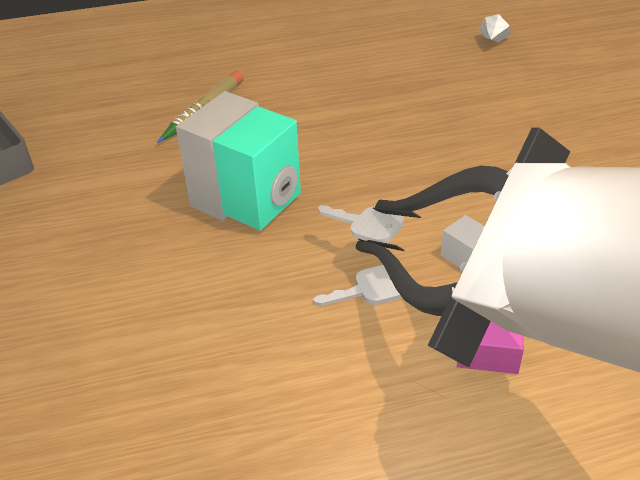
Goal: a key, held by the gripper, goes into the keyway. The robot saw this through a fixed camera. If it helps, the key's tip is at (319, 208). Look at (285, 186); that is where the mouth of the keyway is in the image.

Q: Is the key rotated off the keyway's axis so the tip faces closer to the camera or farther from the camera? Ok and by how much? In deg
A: 5.5° farther
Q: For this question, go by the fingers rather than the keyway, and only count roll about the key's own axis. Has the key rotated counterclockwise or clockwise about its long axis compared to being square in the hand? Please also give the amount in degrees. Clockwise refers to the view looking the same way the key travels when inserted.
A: Unclear from this view: somewhere between 58.0° clockwise and 20.0° clockwise. I'd look again from closer, or from another side.
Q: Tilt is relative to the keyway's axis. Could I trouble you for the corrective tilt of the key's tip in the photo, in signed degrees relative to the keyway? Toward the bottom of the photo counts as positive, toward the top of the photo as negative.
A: -5.3°
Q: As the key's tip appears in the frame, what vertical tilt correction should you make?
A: Tip tilted up
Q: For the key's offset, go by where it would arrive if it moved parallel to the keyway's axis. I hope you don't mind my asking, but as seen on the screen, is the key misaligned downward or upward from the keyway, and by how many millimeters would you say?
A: Downward, 4.2 mm
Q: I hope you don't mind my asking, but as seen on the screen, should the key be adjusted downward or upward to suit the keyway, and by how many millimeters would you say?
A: Upward, 4.2 mm
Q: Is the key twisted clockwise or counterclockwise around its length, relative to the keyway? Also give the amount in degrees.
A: Hard to tell from this view: somewhere between 4.0° clockwise and 33.0° counterclockwise. A closer look or another angle would help.
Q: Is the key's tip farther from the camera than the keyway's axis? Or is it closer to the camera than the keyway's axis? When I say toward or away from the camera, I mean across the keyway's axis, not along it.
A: Closer
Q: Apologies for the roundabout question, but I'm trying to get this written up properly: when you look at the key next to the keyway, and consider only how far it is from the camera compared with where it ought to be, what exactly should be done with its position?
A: Move it farther from the camera
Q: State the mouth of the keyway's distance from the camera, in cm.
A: 48.4 cm
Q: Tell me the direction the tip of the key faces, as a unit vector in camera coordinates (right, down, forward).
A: [-0.82, -0.26, 0.52]
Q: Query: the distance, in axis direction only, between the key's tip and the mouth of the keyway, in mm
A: 29.4
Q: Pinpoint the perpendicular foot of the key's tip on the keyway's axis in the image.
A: (325, 202)
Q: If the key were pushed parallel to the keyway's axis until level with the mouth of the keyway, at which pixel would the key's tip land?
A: (278, 191)
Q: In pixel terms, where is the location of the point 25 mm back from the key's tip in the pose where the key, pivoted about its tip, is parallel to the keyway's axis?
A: (355, 223)
